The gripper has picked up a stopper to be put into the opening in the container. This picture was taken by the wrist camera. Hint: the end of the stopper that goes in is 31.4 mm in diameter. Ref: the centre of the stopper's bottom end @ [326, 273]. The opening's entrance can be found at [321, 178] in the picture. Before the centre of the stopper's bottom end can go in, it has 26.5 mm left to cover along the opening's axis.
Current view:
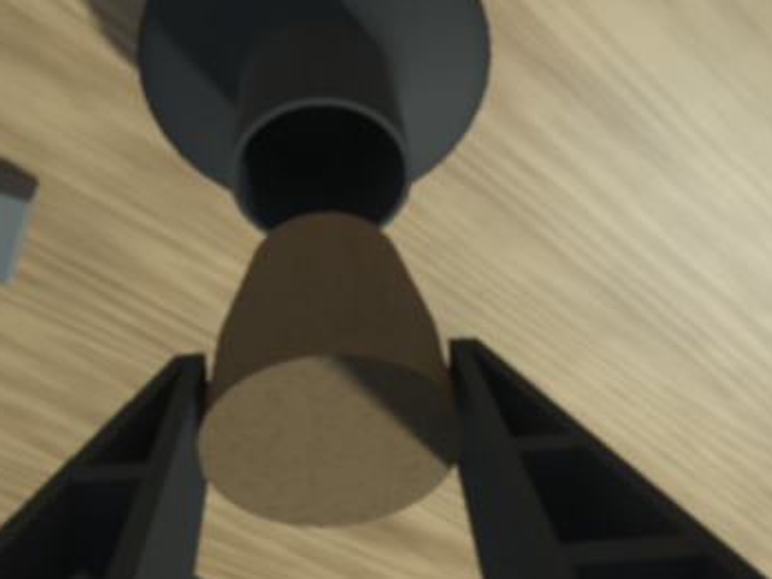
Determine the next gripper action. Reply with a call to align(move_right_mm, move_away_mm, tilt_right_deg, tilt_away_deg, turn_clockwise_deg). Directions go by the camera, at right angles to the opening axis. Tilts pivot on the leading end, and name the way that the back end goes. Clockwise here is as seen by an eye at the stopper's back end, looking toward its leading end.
align(-0.1, 0.0, 0, 0, 0)
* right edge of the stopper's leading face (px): [401, 269]
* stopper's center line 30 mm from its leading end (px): [331, 428]
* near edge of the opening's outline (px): [319, 104]
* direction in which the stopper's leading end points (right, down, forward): [-0.09, -0.53, 0.84]
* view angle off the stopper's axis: 41°
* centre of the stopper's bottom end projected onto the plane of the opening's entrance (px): [322, 178]
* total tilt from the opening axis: 0°
